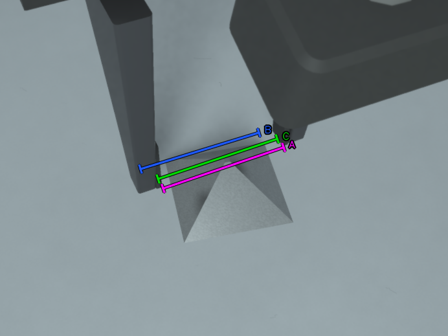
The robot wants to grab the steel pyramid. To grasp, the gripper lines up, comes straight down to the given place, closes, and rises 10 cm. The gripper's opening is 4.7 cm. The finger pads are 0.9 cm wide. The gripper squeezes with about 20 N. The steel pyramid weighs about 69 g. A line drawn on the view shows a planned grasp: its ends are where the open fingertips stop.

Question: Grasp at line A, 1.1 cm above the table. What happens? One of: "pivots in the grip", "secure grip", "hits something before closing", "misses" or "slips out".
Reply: slips out
